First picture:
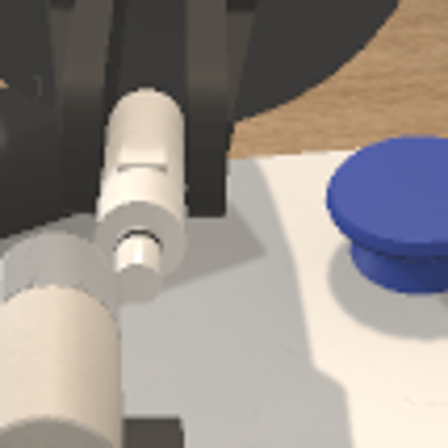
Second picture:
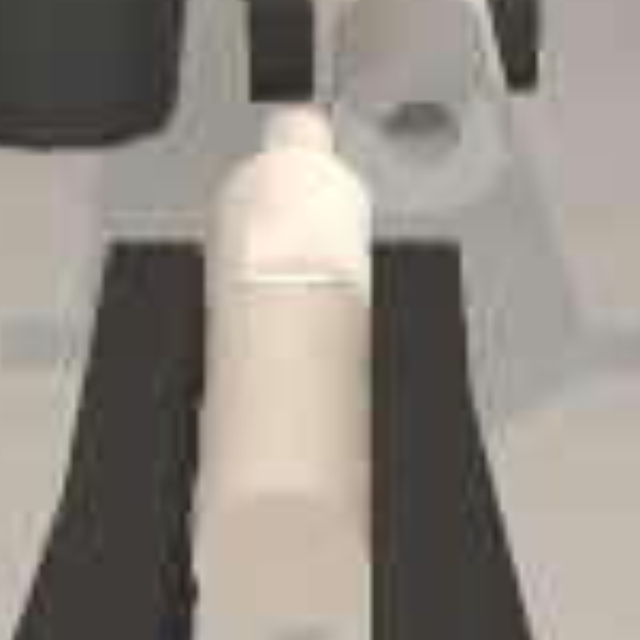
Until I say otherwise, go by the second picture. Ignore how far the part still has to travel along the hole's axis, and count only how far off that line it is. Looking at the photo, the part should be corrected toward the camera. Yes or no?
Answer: No

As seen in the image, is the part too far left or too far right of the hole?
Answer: Too far left

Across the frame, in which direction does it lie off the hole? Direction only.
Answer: left

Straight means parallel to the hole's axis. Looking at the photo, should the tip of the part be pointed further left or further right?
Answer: It should be pointed further left.

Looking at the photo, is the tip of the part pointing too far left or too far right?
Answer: It's pointing too far right.
